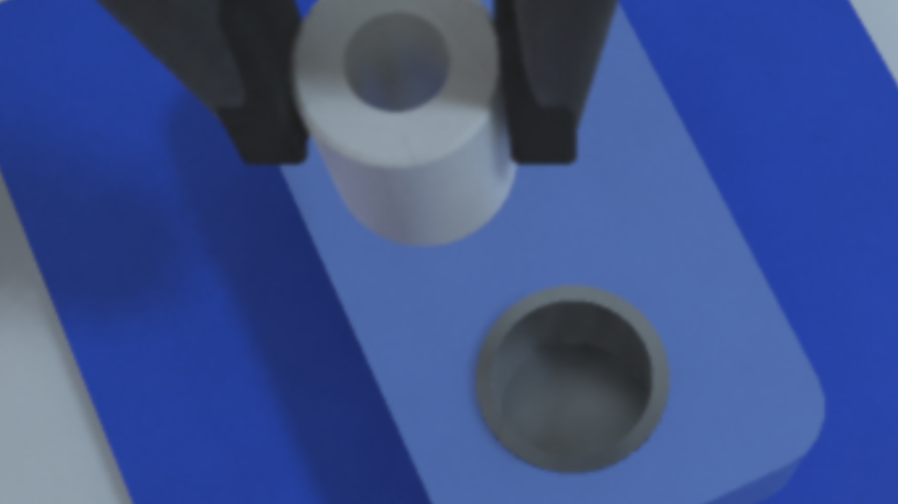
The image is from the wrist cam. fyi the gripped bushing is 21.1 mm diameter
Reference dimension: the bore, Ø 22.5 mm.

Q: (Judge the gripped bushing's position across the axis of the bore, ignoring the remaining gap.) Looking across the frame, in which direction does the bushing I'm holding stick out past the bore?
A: To the left.

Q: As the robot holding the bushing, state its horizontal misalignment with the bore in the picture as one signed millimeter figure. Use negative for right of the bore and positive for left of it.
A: +14.0 mm

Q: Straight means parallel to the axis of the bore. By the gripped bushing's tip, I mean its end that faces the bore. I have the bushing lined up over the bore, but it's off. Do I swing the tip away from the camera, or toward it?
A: Toward the camera.

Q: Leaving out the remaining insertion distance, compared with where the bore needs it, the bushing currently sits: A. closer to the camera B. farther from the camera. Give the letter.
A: B

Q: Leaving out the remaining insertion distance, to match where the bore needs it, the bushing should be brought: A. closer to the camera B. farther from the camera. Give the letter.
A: A

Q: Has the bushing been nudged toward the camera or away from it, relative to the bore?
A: Away from it
